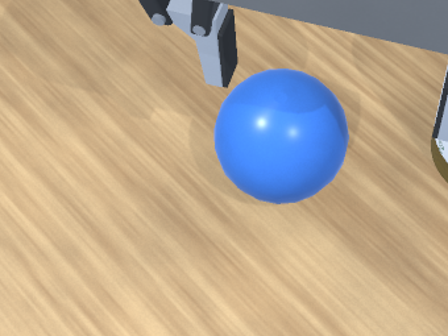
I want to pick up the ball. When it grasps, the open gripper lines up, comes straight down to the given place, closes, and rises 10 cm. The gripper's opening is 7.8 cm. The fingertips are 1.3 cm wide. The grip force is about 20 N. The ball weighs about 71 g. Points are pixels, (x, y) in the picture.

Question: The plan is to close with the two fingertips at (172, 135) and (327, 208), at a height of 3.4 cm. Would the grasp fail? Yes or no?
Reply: Yes
